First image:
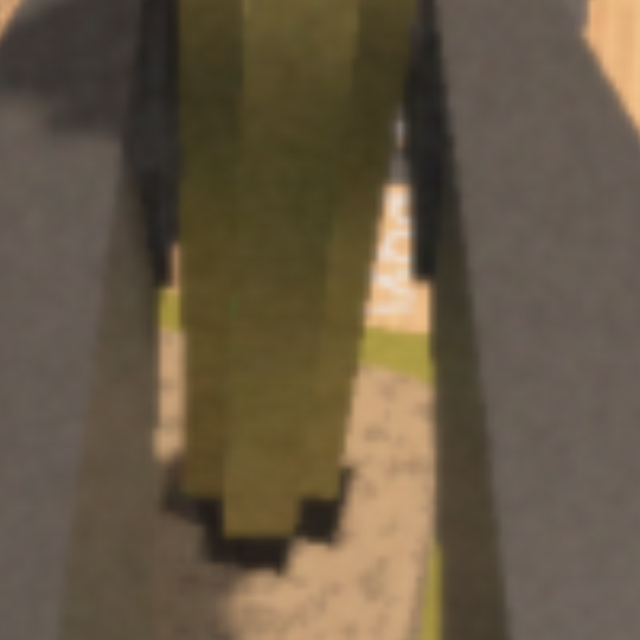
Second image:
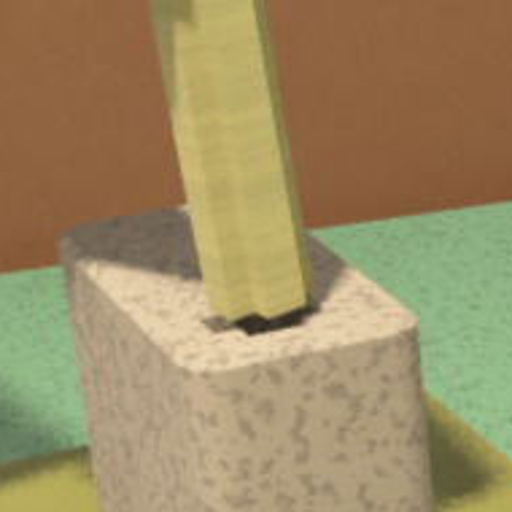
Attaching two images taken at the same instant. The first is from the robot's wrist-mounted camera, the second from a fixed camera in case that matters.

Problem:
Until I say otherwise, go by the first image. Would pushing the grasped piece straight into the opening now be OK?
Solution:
No. Swing the grasped piece's tail end 4° left, pivoting on its lower end. Turn it 12° clockwise, as seen from its tail end. Move the grasped piece 1 mm towards the camera. Then push it straight in.
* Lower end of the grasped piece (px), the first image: (259, 465)
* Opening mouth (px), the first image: (258, 488)
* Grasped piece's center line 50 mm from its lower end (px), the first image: (293, 25)
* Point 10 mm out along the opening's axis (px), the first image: (253, 425)
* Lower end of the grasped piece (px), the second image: (261, 300)
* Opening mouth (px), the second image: (259, 312)
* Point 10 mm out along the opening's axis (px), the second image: (250, 229)
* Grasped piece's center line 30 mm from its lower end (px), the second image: (213, 43)
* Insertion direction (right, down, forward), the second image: [0.04, 0.88, 0.48]
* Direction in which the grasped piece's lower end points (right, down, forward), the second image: [0.11, 0.86, 0.50]
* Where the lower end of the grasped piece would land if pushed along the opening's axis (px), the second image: (263, 315)
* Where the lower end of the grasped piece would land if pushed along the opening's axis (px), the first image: (260, 476)
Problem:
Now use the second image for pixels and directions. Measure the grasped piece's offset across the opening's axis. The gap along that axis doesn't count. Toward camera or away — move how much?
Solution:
1 mm away from the camera.
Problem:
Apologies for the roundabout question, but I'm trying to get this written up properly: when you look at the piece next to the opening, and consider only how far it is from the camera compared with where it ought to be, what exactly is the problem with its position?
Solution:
It's too close to the camera
